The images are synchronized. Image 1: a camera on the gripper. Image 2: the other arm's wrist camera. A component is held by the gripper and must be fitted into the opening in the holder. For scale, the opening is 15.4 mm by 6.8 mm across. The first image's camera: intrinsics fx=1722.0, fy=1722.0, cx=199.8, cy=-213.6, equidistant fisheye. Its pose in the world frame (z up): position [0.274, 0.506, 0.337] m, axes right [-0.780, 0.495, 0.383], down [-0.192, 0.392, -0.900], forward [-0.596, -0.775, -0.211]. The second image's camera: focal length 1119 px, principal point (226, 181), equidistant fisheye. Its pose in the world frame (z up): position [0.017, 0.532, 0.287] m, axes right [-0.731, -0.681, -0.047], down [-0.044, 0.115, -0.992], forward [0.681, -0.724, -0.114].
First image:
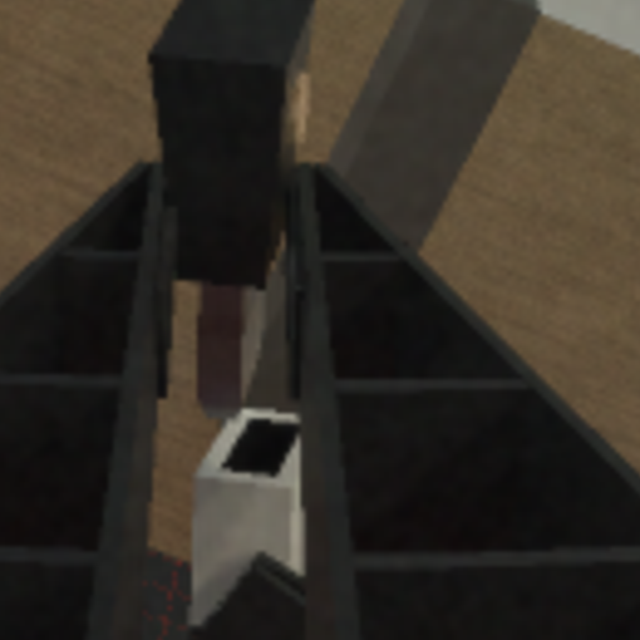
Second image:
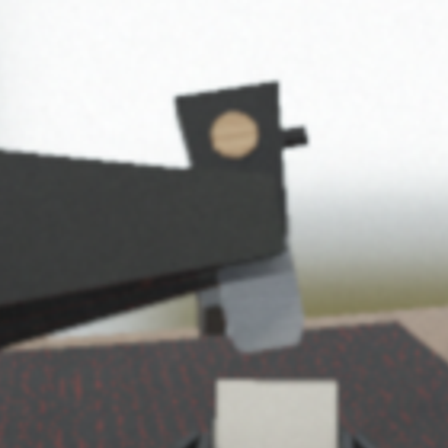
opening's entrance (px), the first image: (263, 446)
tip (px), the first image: (230, 395)
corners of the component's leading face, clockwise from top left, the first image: (223, 370), (253, 373), (237, 421), (206, 417)
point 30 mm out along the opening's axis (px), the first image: (272, 207)
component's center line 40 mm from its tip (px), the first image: (235, 86)
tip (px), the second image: (269, 349)
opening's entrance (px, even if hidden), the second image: (277, 385)
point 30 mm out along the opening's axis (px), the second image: (280, 217)
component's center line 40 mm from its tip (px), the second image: (231, 135)
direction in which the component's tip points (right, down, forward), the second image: [0.17, 0.95, -0.25]
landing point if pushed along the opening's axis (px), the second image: (268, 387)
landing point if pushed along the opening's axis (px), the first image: (228, 447)
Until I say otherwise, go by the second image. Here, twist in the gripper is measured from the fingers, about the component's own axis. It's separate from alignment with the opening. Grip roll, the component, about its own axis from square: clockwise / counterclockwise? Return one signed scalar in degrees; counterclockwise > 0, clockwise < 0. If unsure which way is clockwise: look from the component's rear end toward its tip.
-10
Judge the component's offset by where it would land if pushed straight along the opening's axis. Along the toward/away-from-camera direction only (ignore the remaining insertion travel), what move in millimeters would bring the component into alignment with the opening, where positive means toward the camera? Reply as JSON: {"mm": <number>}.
{"mm": 4}
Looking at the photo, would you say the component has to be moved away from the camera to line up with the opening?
No
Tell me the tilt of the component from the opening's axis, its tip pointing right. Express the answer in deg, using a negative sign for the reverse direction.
+11
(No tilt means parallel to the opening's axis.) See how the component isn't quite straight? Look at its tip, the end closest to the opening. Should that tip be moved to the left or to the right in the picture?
Left
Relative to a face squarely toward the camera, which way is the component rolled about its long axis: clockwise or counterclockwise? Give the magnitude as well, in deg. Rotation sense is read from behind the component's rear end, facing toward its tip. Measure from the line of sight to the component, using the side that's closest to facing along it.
counterclockwise, 4 degrees
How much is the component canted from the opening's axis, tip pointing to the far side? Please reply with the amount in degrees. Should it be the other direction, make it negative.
+2
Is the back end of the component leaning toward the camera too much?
Yes
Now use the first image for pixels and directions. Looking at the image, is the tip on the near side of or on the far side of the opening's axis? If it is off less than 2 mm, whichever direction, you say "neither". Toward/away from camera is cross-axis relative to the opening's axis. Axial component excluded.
neither
